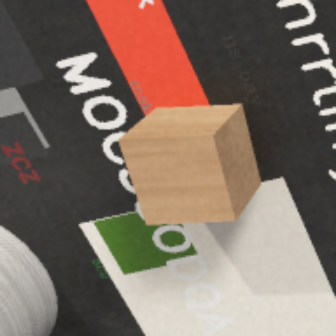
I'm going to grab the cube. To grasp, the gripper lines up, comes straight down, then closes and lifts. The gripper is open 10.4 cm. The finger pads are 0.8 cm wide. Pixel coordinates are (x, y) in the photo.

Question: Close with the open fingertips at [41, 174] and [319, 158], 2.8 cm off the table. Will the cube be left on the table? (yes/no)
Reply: no
